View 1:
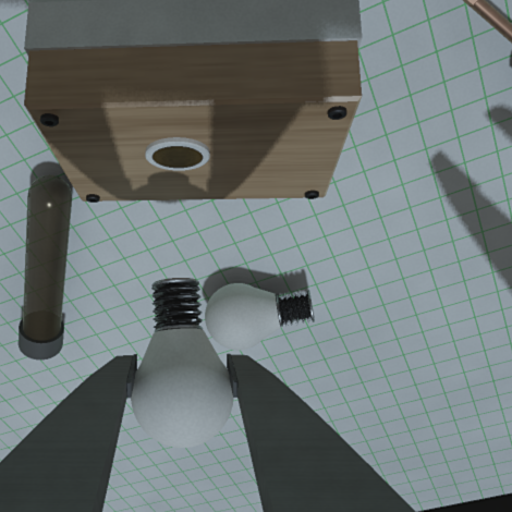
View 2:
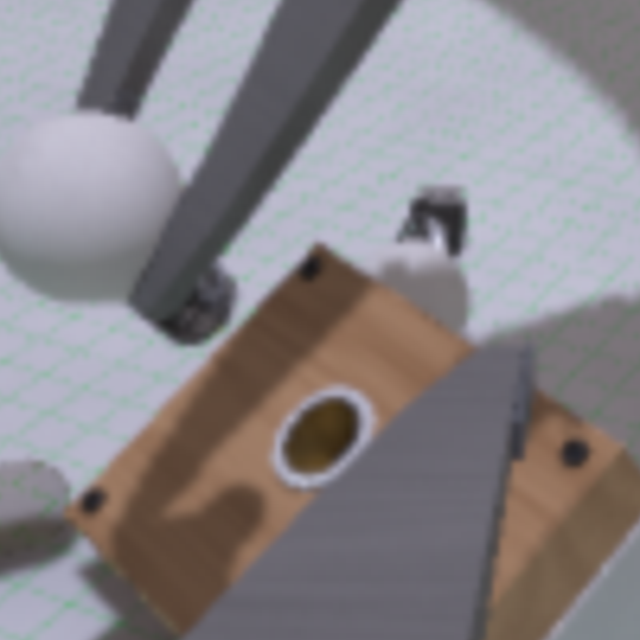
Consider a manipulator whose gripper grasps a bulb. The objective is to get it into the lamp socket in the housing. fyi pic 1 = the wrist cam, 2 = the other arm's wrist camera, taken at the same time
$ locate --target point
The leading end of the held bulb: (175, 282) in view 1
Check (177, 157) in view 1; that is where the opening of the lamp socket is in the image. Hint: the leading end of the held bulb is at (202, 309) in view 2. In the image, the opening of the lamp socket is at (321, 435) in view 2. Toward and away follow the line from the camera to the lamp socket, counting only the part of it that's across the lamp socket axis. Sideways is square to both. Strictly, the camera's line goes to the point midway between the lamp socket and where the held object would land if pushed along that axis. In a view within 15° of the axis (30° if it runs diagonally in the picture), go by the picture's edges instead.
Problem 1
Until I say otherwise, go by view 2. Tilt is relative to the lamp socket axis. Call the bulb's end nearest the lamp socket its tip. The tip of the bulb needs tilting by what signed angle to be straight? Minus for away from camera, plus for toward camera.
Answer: +4.2°
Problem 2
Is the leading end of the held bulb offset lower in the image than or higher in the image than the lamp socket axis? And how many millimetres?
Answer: Higher, 0.8 mm
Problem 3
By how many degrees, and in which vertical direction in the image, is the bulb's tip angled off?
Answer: 2.6° up
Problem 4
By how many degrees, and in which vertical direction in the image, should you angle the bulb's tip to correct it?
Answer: 2.6° down
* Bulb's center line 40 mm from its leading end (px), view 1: (184, 430)
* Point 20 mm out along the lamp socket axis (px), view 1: (176, 220)
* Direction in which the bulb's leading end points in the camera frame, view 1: [-0.06, -0.97, 0.25]
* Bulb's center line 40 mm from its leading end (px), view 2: (48, 173)
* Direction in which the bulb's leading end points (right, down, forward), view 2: [0.36, 0.58, 0.73]
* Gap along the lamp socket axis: 39.0 mm
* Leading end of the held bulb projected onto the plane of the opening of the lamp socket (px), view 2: (325, 432)
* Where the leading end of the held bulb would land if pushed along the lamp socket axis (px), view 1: (177, 156)
